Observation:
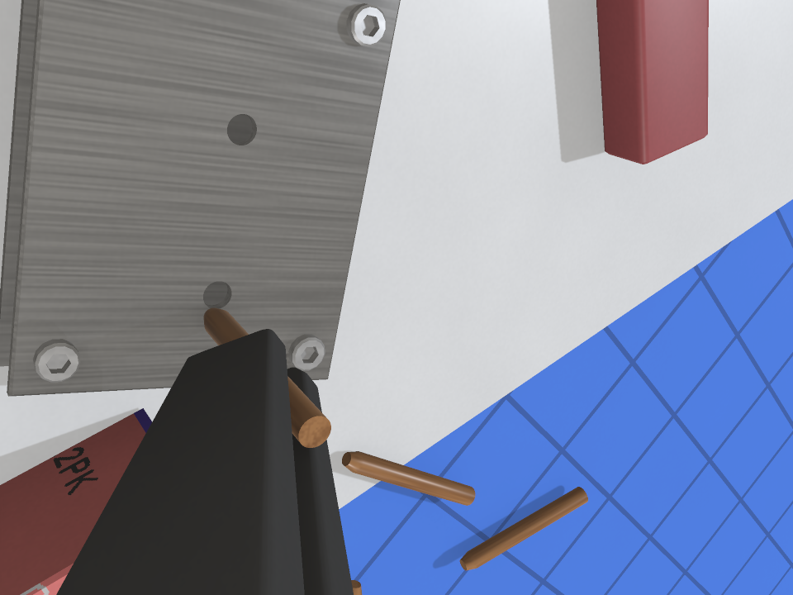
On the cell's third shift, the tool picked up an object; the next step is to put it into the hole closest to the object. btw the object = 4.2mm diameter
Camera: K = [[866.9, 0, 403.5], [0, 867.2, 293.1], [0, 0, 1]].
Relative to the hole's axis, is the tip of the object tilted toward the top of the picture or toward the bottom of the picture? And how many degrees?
1 degree up
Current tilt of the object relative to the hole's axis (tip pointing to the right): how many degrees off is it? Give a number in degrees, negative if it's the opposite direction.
1
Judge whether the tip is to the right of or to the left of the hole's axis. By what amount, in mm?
1.1 mm left
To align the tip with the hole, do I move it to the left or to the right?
Right
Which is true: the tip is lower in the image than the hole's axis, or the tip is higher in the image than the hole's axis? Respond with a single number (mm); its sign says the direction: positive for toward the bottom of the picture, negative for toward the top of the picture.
3.0
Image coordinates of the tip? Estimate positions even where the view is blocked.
(212, 316)
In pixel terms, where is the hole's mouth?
(217, 295)
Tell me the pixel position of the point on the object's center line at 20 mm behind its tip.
(264, 375)
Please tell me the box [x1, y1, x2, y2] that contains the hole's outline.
[203, 281, 231, 309]
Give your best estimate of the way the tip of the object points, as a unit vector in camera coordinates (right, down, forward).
[-0.51, -0.36, 0.78]
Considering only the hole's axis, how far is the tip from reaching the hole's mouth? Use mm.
0.2 mm
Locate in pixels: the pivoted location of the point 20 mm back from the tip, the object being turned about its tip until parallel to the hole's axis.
(267, 372)
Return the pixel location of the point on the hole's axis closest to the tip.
(217, 295)
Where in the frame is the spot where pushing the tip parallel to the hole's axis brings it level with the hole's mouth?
(211, 315)
